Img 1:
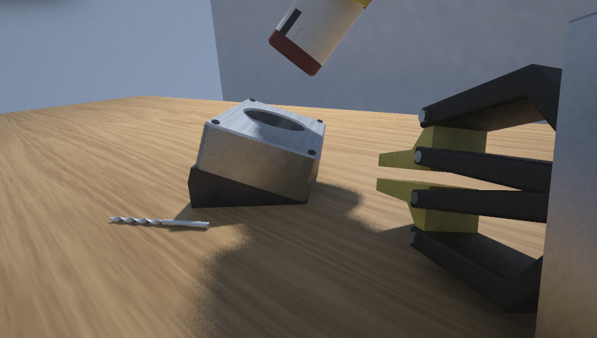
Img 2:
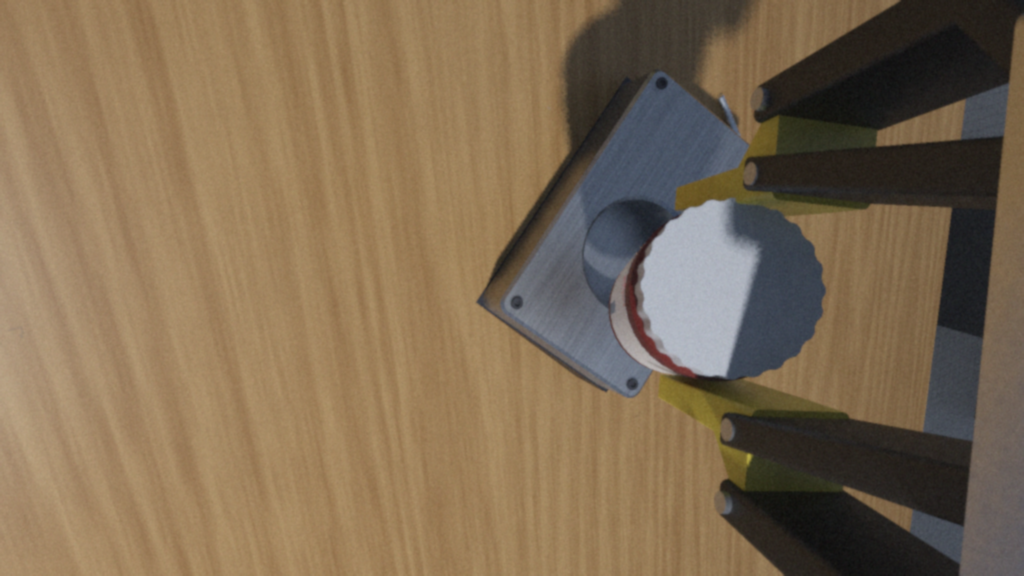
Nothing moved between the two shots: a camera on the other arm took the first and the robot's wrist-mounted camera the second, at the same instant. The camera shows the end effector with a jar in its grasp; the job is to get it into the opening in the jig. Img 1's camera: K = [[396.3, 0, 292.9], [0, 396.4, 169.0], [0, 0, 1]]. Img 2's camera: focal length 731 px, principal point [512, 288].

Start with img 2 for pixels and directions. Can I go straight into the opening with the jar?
Not yet. Swing the jar's rear end 6.2° toward the bottom of the picture and 20.2° further from the camera, pivoting on its leading end. Move the jar 18 mm toward the top of the picture and 6 mm further from the camera. Then push it straight in.

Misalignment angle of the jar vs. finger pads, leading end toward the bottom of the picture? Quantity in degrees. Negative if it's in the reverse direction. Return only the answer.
6.5
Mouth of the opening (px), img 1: [275, 119]
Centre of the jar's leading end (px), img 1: [289, 60]
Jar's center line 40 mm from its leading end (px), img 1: [325, 12]
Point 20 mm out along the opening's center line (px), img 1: [283, 91]
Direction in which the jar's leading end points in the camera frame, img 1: [-0.61, 0.76, 0.22]
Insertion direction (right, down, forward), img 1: [-0.28, 0.91, 0.31]
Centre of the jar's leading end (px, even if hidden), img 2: [671, 309]
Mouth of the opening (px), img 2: [638, 256]
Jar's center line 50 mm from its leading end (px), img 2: [701, 298]
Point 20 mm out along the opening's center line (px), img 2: [663, 257]
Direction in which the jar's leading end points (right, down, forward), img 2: [0.06, 0.09, 0.99]
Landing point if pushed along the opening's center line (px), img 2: [619, 301]
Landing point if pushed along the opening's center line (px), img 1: [274, 113]

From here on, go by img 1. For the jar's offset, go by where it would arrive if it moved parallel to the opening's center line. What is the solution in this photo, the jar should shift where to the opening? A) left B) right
B

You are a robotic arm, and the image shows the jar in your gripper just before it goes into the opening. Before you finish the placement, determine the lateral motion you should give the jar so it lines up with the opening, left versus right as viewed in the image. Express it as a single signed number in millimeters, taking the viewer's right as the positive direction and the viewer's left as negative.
+1 mm
